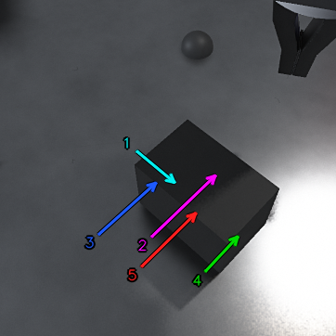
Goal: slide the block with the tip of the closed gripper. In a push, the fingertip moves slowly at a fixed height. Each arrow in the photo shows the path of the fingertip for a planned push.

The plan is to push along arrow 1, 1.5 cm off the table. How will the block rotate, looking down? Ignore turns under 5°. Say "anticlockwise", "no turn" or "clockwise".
no turn
